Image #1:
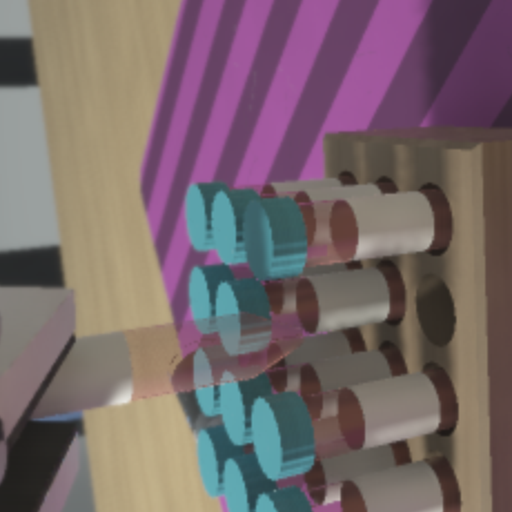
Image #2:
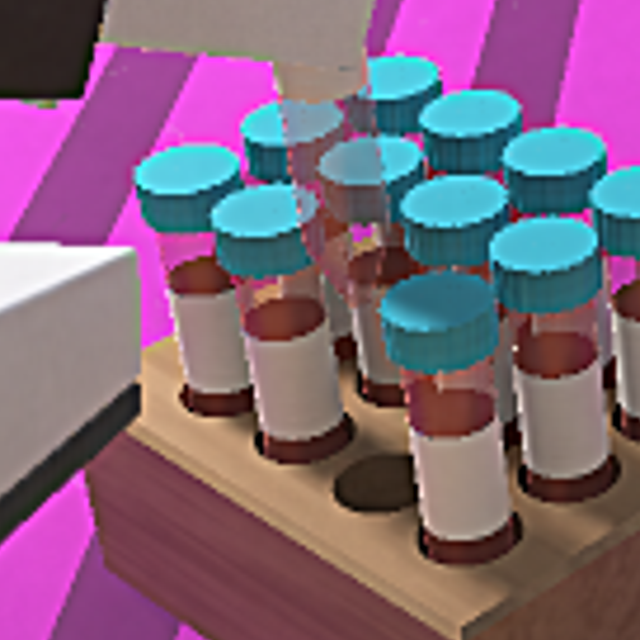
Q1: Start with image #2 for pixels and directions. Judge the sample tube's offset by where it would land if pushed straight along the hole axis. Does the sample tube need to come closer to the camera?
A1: Yes.
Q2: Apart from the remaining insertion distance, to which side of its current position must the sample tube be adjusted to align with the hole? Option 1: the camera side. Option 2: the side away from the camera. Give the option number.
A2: 1
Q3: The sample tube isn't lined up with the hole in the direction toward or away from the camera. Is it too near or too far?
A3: Too far
